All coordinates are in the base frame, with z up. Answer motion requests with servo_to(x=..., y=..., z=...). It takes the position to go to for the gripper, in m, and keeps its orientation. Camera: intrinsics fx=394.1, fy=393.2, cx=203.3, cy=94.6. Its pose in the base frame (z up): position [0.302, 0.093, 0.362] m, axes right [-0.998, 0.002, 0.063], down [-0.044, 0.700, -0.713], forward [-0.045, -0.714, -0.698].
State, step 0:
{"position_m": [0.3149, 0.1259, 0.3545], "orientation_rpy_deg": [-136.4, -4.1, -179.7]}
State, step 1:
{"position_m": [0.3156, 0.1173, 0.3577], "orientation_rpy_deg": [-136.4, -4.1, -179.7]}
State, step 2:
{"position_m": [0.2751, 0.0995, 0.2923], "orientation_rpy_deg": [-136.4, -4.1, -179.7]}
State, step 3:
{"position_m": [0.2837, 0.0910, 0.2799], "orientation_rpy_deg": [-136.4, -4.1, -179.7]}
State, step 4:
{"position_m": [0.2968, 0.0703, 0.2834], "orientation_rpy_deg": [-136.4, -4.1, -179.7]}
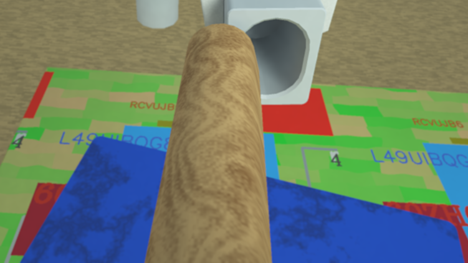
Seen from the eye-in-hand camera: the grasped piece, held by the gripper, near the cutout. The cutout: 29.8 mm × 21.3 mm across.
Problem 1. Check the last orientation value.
[-136.4, -4.1, -179.7]
